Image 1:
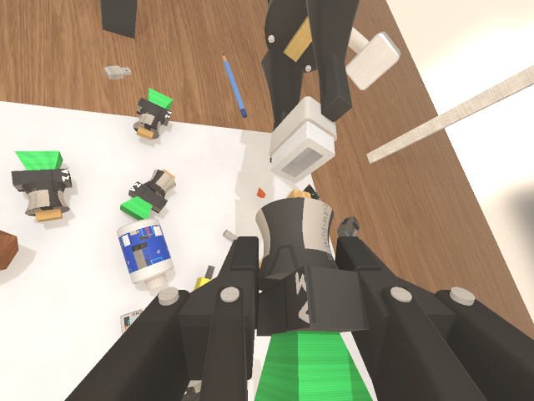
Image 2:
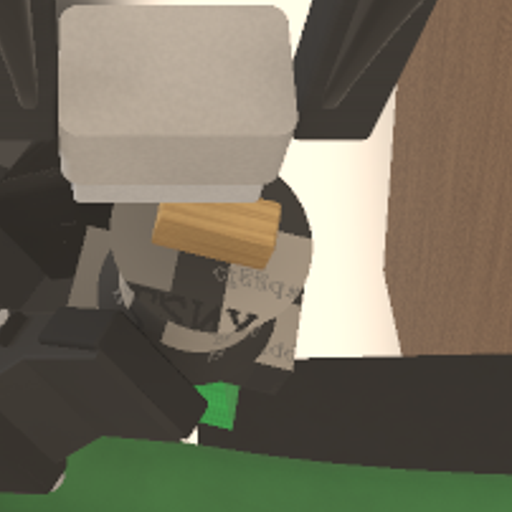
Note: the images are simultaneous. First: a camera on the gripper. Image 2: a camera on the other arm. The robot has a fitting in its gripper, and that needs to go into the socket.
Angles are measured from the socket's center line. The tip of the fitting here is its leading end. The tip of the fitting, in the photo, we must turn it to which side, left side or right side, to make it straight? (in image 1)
right
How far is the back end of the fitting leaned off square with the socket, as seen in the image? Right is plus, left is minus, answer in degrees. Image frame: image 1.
5°
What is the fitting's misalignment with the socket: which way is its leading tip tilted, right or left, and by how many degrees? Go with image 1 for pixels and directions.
Left, 5 degrees
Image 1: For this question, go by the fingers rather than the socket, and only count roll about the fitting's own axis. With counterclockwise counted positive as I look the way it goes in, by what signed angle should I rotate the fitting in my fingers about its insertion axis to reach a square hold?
20°
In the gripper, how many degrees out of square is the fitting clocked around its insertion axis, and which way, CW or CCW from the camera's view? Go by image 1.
20° CW
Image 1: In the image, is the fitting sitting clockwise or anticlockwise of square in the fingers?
clockwise
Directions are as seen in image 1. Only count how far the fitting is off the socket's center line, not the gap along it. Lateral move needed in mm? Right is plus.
3 mm
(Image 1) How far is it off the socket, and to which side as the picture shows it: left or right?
3 mm to the left
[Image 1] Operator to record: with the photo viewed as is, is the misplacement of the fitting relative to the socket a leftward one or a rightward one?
Leftward
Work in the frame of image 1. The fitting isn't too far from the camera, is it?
Yes, it is.
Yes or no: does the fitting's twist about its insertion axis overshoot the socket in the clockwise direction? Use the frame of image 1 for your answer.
No
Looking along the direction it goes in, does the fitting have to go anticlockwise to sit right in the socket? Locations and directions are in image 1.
No
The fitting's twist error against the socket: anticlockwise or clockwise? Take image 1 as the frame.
The twist error is anticlockwise.
